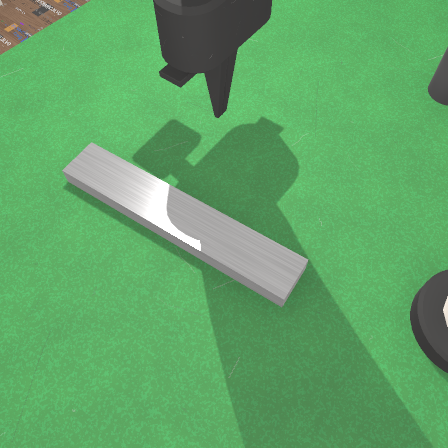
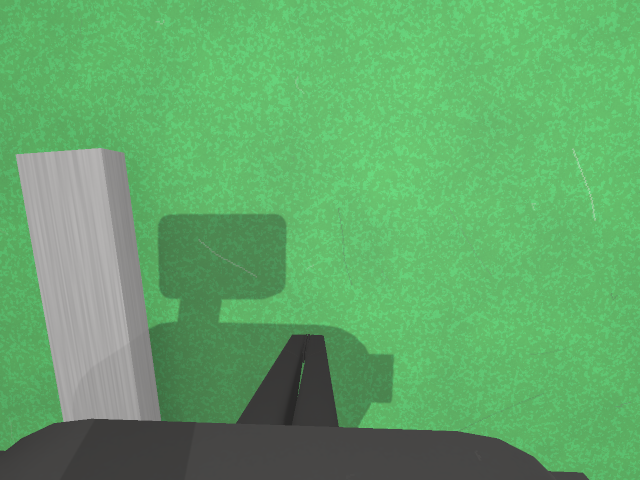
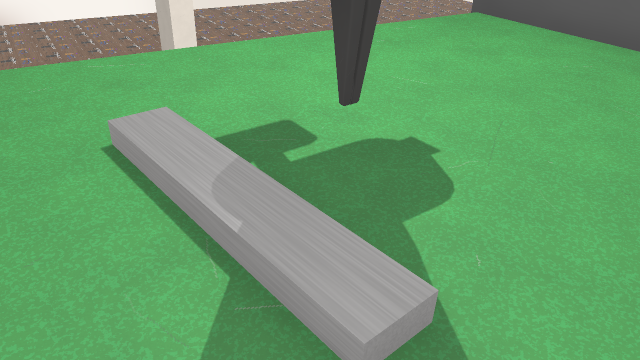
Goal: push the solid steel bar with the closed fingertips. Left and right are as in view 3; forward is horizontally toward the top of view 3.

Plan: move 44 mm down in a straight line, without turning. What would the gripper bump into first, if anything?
The table
